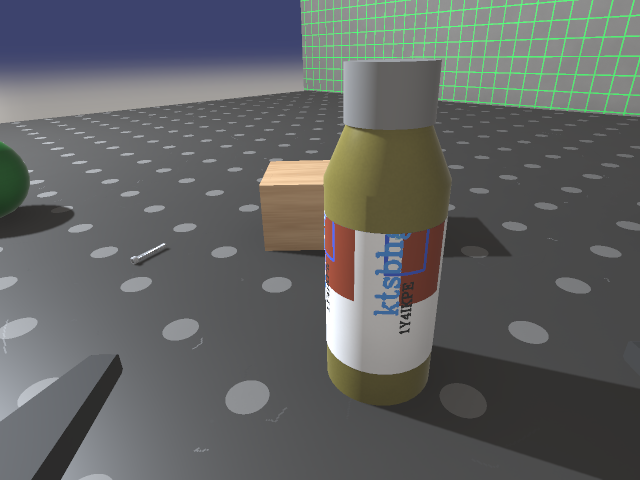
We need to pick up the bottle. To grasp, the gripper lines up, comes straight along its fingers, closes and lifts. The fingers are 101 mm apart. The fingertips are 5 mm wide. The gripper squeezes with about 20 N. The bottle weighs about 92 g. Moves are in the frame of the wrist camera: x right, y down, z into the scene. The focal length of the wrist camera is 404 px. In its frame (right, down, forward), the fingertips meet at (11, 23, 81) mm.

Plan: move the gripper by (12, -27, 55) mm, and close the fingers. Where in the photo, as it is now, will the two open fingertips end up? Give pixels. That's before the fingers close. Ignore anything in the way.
(237, 233) and (538, 225)

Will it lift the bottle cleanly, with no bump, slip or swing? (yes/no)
yes
